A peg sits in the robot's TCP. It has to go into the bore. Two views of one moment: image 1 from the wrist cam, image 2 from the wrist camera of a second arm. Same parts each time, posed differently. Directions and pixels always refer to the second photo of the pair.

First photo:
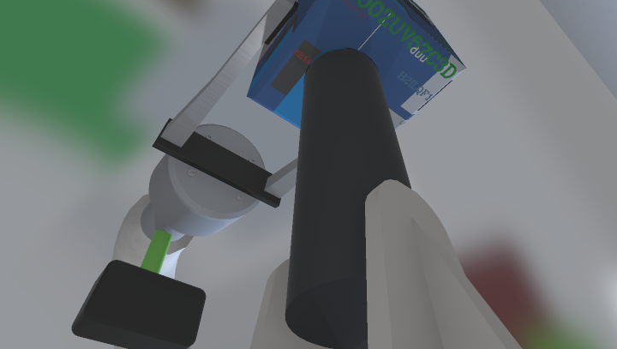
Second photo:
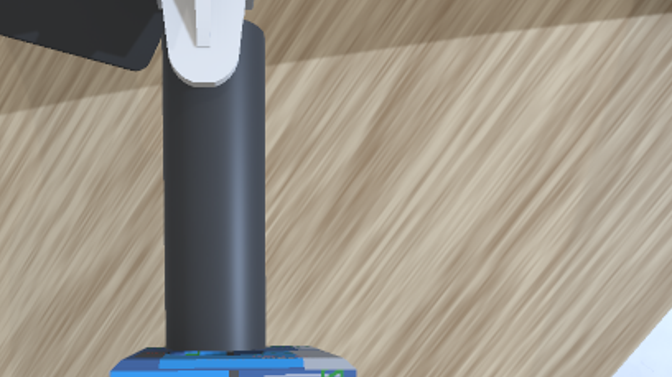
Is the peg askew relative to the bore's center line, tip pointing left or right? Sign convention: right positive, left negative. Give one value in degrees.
0
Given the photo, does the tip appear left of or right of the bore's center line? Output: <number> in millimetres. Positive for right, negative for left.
0.0
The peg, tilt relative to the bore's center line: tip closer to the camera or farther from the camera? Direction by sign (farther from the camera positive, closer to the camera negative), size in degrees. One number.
0
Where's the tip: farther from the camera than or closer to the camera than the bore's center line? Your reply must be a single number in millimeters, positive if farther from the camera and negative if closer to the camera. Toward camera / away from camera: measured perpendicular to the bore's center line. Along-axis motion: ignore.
0.0
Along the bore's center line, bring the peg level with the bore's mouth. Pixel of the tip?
(215, 352)

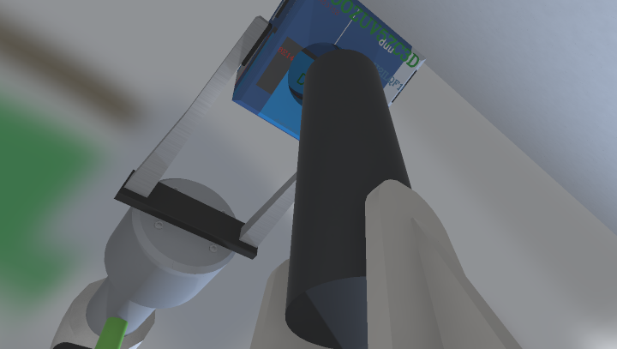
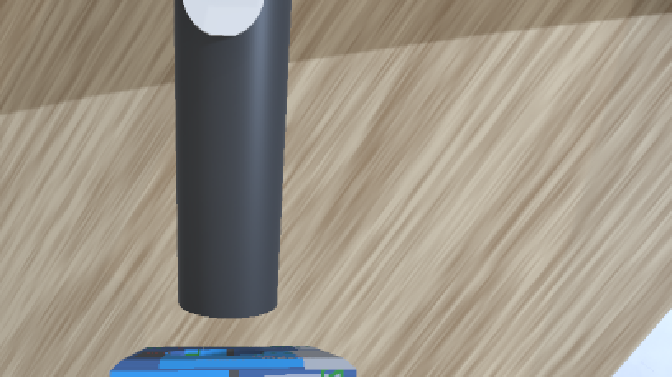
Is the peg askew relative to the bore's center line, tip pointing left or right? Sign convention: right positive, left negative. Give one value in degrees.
-1
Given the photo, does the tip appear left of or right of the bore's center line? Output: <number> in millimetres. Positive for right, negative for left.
+3.3
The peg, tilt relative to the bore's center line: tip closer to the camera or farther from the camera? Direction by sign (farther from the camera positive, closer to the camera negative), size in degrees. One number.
+19
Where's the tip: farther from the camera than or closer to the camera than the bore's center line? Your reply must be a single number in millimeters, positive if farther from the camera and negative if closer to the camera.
+2.8
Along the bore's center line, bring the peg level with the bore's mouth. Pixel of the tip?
(228, 351)

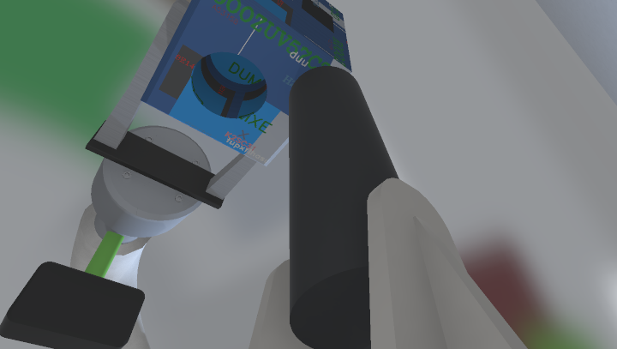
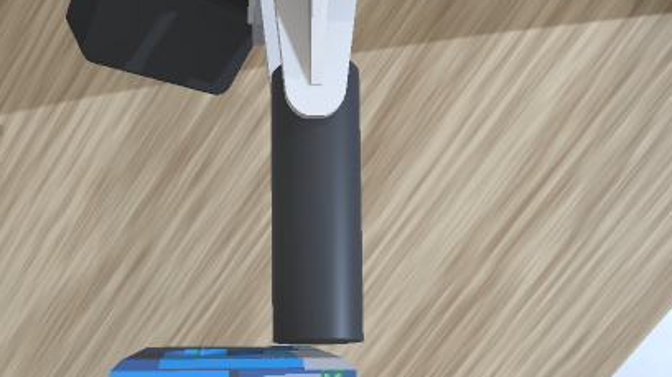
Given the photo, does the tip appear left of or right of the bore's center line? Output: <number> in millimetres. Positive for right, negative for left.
+28.3
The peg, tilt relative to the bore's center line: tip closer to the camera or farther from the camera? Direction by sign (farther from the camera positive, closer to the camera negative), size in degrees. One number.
-7
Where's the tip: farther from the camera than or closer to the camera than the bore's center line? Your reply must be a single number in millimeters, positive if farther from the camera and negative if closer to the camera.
+19.7
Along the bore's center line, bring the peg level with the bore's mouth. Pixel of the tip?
(317, 347)
